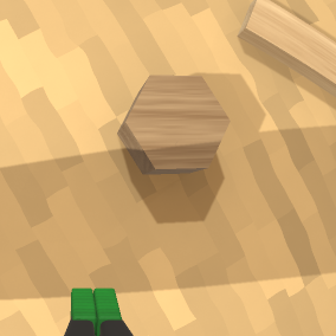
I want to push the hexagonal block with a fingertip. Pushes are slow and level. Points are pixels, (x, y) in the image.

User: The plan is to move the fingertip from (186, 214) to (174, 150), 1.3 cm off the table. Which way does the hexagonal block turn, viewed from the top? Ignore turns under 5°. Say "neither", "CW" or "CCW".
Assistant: neither

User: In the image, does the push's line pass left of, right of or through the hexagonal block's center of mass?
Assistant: Through it

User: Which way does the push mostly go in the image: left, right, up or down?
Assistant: up
